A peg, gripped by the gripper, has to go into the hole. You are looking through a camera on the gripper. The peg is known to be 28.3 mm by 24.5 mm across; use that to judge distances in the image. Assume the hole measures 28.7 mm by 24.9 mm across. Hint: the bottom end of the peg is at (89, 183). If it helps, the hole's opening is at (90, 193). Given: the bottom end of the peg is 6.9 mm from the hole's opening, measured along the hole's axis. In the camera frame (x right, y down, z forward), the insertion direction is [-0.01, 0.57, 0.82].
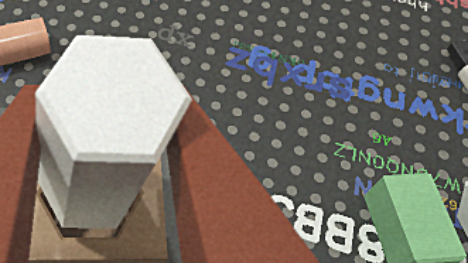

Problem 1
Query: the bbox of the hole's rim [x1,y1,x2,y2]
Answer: [42, 153, 137, 236]
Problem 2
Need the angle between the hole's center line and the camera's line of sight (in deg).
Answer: 23°
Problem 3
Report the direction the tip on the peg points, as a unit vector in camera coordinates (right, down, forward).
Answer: [-0.11, 0.44, 0.89]
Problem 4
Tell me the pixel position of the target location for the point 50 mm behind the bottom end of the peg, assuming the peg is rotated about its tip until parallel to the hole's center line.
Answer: (85, 79)
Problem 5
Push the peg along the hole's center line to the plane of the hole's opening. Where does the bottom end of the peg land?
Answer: (90, 193)
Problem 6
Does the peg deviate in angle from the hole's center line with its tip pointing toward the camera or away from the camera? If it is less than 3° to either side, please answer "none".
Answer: away
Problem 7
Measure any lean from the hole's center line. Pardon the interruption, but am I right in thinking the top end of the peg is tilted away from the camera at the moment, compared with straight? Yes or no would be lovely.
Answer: No
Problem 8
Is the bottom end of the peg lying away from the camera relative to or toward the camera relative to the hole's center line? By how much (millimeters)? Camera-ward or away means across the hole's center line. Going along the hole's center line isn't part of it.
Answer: 0 mm
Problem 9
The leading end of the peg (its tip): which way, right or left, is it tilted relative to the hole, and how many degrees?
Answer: Left, 5°
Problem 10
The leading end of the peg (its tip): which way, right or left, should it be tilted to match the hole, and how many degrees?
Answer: Right, 5°
